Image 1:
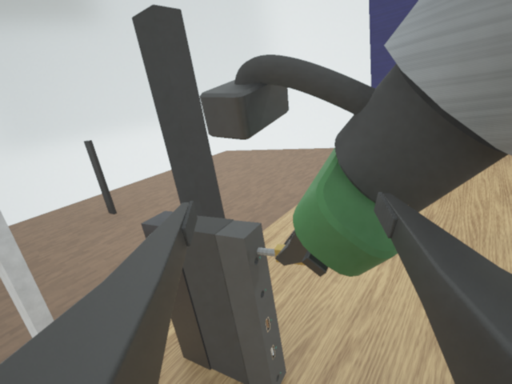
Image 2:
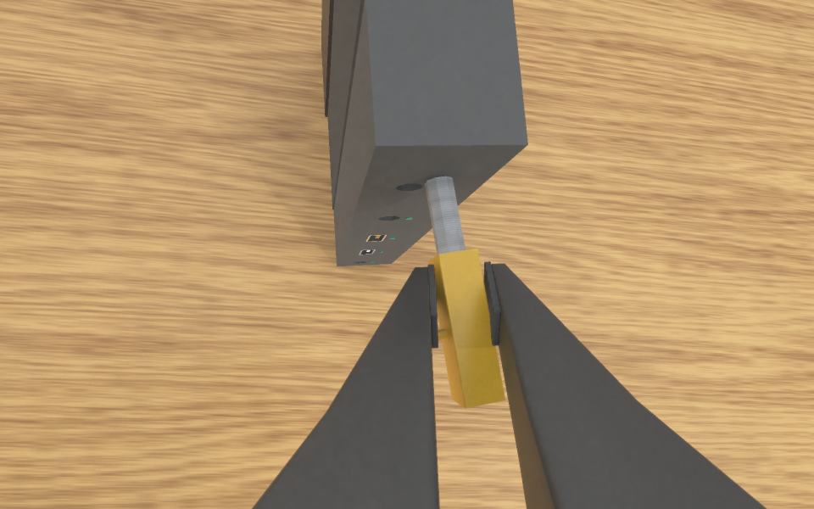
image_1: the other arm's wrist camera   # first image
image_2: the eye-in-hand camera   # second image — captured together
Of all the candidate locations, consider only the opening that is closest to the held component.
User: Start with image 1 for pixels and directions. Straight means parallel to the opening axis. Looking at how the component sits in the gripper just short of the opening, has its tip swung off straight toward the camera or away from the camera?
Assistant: Its tip has swung 5° toward the camera.
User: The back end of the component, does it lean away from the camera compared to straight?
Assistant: Yes
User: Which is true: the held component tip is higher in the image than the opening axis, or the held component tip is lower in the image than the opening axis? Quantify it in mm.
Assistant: Higher, 8.4 mm
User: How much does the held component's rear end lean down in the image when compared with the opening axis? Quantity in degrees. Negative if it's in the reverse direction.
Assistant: -3
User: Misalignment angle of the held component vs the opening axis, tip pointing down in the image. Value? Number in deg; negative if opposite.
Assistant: 3
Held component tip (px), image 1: [258, 251]
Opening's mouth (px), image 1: [256, 261]
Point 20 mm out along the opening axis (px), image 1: [277, 265]
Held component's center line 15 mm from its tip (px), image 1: [275, 252]
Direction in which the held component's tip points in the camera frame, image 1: [-0.90, 0.00, 0.44]
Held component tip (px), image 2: [438, 180]
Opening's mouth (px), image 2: [409, 187]
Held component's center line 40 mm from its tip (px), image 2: [471, 366]
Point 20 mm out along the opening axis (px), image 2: [416, 274]
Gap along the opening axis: 0.4 mm
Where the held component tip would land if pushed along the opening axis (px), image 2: [438, 178]
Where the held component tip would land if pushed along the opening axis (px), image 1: [258, 251]
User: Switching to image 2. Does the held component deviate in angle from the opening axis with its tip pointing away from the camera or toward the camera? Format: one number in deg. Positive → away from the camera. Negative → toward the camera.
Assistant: -1
